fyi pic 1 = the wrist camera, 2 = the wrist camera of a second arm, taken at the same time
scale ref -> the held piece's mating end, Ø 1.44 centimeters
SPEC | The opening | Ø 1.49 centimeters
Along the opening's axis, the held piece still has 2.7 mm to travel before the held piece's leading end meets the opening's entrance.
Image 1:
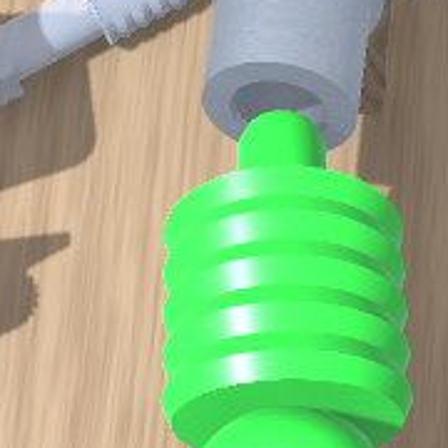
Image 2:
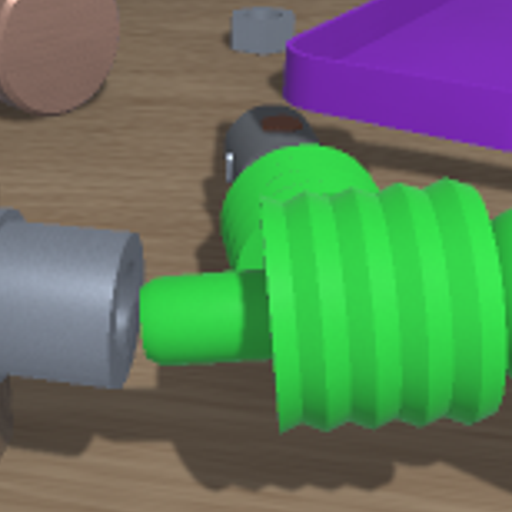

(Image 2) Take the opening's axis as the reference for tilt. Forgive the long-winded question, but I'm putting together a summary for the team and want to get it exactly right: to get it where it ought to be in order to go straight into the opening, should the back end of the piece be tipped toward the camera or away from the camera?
Toward

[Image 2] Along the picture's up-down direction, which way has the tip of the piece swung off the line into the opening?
Downward

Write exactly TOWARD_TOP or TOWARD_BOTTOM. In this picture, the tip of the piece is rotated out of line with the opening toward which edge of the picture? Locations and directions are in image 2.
TOWARD_BOTTOM

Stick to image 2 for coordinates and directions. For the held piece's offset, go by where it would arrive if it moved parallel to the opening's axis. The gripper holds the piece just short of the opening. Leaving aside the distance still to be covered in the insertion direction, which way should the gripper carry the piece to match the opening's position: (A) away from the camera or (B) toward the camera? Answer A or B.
B

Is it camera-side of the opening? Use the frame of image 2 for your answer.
No.

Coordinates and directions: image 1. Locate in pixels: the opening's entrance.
[279, 112]

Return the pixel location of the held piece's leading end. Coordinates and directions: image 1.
[281, 136]

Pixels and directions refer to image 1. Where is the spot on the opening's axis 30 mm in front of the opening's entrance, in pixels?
[255, 287]

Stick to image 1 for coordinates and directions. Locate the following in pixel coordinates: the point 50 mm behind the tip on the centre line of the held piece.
[287, 419]

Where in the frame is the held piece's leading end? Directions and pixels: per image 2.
[144, 322]

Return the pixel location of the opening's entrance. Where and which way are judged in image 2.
[127, 310]

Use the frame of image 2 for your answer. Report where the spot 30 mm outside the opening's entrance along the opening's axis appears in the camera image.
[317, 333]

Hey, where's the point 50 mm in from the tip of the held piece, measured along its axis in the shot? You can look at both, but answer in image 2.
[469, 299]

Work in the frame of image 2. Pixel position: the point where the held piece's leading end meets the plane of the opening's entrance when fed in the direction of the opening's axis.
[128, 320]

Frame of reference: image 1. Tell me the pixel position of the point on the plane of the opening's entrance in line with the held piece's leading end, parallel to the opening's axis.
[283, 120]
